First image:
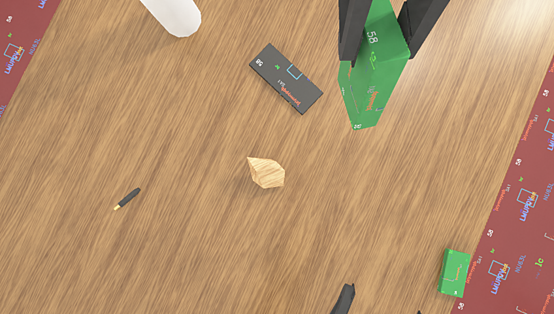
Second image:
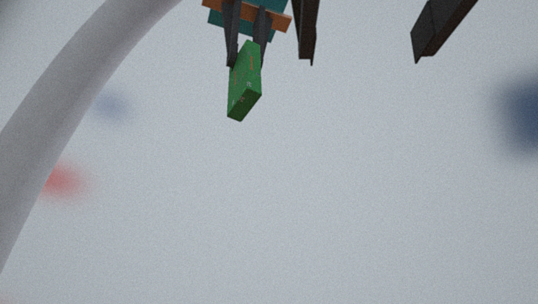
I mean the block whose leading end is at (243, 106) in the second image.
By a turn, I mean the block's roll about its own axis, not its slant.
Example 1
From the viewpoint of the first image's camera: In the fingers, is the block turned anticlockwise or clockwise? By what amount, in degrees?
Anticlockwise, 12 degrees
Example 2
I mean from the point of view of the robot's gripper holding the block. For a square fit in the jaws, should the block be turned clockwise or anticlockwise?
Clockwise
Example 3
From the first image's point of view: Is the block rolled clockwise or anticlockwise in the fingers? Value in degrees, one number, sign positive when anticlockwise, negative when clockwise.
12
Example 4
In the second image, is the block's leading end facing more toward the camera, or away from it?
Toward
